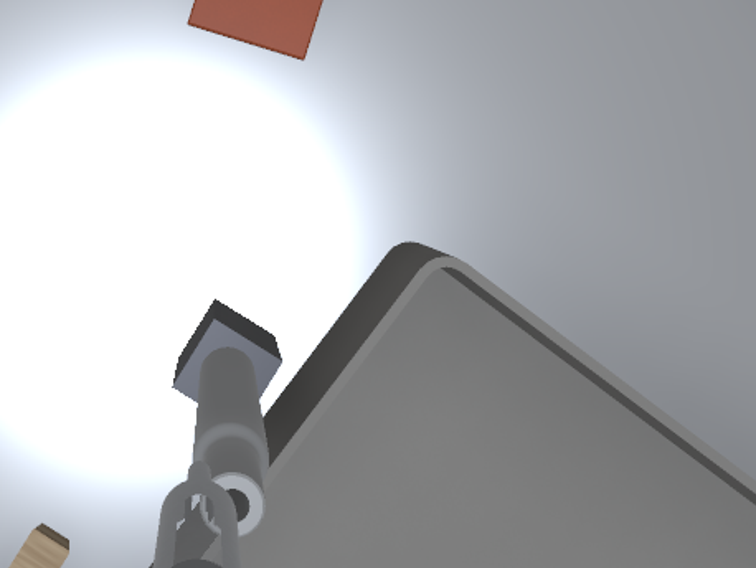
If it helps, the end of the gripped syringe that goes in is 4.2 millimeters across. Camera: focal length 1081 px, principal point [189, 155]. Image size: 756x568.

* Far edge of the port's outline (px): [232, 523]
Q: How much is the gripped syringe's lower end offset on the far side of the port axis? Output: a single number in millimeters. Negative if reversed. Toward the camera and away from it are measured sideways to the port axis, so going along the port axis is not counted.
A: -6
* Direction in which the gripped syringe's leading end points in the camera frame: [0.01, 0.04, 1.00]
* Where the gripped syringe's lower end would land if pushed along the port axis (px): [199, 466]
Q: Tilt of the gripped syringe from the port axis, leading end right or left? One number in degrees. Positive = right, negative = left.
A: -1
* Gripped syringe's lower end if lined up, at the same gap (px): [232, 512]
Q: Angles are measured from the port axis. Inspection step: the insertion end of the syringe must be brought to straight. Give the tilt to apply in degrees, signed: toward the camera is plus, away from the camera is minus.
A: 2°
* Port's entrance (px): [232, 505]
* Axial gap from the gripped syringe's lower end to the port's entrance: 3 mm
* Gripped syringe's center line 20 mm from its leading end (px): [198, 510]
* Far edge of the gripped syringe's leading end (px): [199, 483]
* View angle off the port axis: 18°
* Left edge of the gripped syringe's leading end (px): [188, 472]
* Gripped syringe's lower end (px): [199, 472]
